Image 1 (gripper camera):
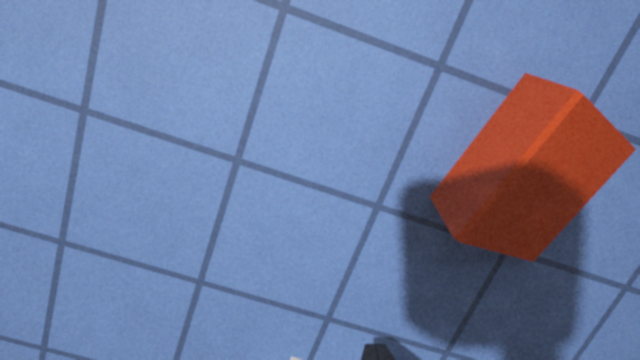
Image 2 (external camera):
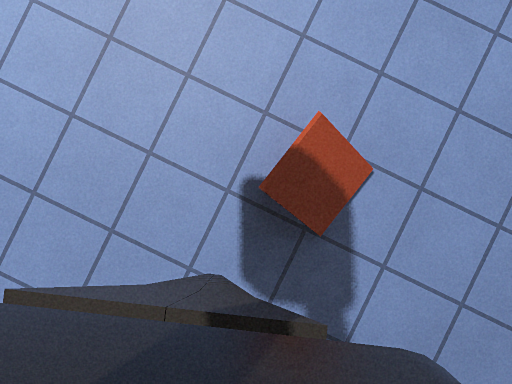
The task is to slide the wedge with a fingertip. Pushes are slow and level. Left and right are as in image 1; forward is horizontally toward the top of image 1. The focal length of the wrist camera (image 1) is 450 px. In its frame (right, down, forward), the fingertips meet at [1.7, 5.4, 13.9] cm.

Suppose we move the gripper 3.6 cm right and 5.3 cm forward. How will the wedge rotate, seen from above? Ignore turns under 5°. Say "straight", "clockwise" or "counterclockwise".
straight

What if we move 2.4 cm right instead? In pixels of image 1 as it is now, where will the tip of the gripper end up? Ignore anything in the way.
[451, 355]

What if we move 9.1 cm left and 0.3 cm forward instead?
[75, 350]

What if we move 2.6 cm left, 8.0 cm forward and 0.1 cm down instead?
[280, 98]
